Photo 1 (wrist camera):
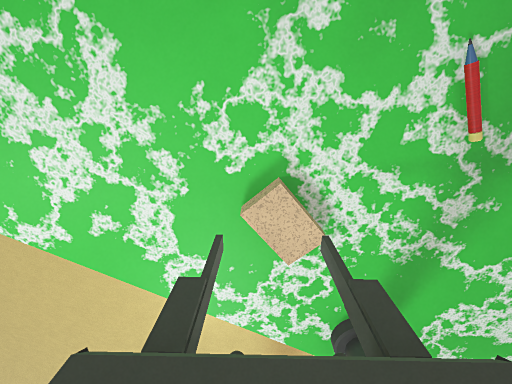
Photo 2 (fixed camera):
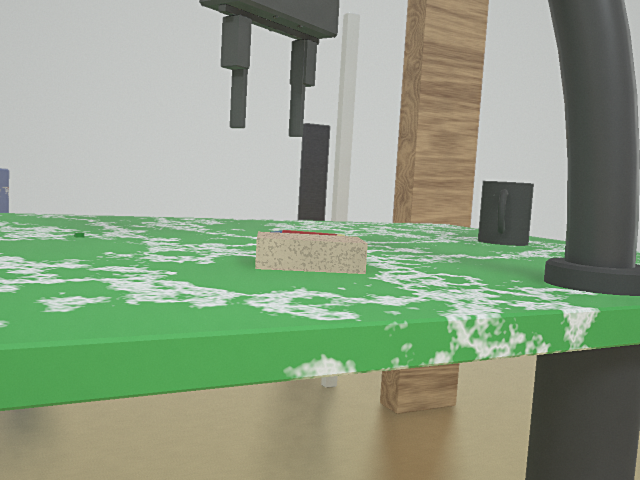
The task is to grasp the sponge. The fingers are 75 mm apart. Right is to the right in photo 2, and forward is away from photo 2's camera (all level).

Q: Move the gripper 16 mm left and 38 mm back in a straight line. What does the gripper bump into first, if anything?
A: Nothing
